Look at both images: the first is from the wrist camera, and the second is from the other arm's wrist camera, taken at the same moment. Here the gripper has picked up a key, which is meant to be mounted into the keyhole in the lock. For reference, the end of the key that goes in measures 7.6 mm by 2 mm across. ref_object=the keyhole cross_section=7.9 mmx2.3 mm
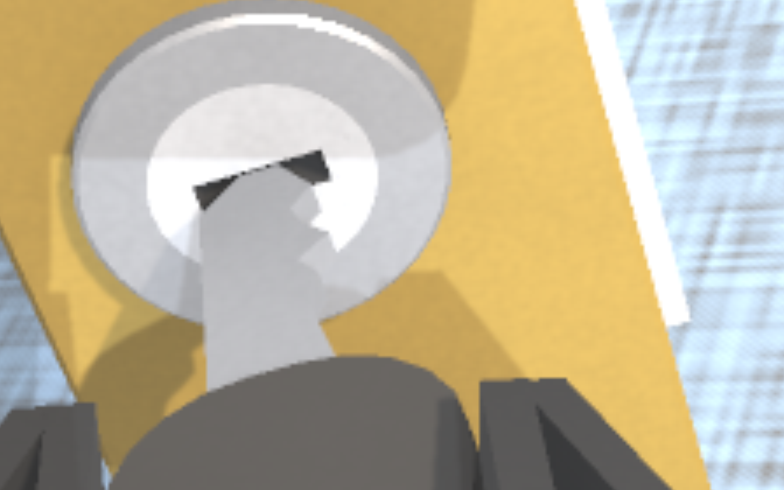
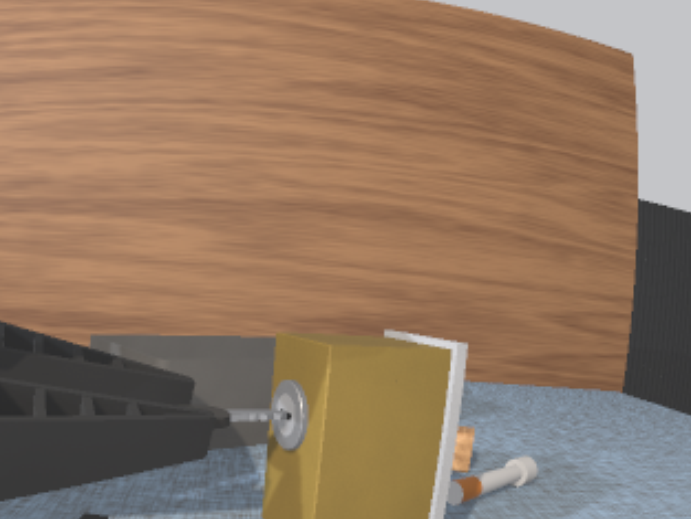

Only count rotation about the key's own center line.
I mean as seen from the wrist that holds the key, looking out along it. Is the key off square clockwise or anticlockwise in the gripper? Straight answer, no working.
Anticlockwise

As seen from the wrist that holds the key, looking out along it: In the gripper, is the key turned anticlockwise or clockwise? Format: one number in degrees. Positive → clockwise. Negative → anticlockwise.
-15

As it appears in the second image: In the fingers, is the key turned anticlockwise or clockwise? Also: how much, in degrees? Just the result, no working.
Anticlockwise, 15 degrees
